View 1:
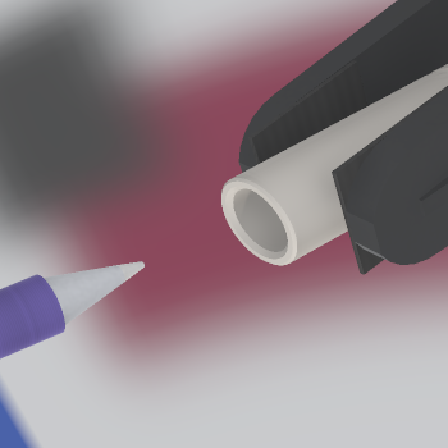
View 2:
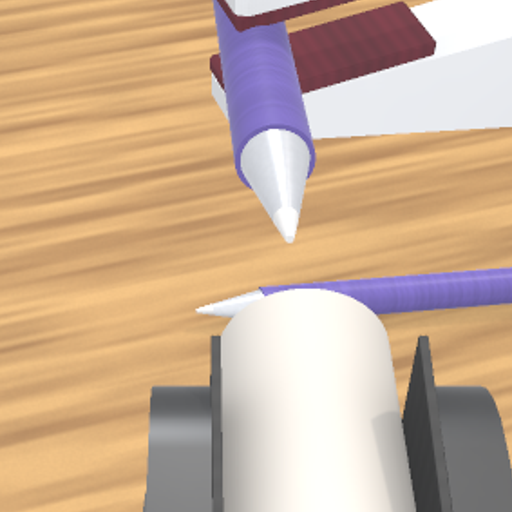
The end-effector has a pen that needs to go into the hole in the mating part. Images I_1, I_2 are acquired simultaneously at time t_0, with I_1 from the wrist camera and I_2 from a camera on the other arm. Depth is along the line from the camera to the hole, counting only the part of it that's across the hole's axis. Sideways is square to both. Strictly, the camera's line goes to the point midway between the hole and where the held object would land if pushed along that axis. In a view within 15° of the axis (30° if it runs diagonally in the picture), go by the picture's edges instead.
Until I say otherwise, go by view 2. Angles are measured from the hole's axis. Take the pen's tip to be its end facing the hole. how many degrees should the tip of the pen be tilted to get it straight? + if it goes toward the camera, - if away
-4°

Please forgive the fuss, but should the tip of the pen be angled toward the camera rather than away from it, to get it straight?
No

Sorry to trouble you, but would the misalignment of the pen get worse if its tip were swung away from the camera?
No

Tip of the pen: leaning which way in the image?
Right

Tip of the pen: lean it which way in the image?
Left

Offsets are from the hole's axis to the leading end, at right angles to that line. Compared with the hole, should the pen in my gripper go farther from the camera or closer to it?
It should go closer to the camera.

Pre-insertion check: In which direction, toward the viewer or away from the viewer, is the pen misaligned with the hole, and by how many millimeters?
Away from the viewer, 3 mm
